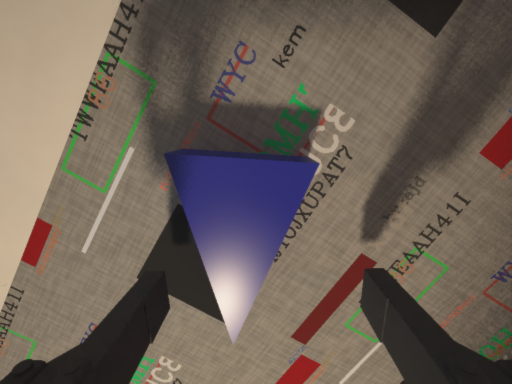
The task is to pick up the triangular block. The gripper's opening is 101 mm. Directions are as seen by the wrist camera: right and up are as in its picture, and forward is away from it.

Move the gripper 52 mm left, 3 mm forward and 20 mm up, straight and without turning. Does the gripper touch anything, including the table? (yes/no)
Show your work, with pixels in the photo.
Path of the gripper's tip: (263, 288) to (165, 249)
Height above the table: 27 mm to 20 mm
After 44 mm, a finger hits the triangular block at (282, 240).
Answer: yes

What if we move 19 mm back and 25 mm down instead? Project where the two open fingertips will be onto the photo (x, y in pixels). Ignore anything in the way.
(150, 364) and (382, 364)

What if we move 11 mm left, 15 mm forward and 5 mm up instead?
(158, 271) and (330, 269)

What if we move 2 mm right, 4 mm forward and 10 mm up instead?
(173, 268) and (361, 266)

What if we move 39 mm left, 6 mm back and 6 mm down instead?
(85, 307) and (288, 306)
